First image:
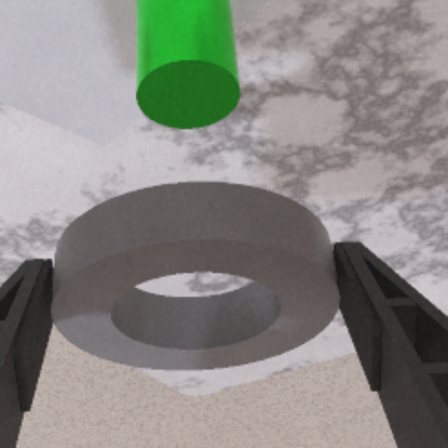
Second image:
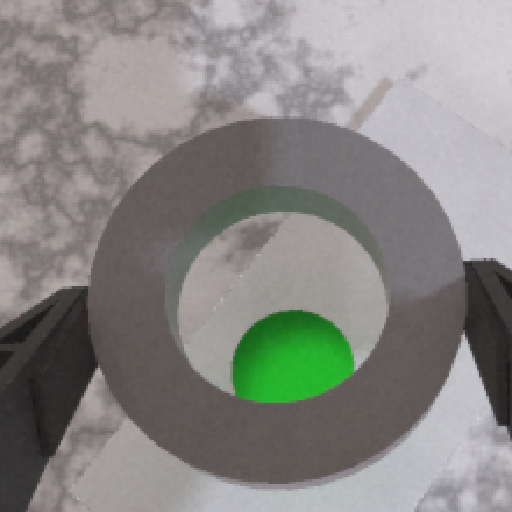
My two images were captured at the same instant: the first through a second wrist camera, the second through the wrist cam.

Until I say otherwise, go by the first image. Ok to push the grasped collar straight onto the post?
Yes. It's lined up and straight, so push it straight on.
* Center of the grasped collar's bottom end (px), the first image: (193, 259)
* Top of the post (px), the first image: (188, 96)
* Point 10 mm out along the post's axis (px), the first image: (190, 138)
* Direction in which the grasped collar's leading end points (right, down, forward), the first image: [-0.04, -0.80, 0.60]
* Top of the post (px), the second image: (293, 370)
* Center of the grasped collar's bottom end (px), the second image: (282, 310)
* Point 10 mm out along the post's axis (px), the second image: (289, 357)
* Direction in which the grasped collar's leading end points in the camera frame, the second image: [0.00, 0.29, 0.96]
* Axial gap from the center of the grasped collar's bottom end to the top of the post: 33.9 mm
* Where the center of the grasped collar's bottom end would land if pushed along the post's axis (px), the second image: (297, 361)
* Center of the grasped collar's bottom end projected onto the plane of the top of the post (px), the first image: (185, 101)
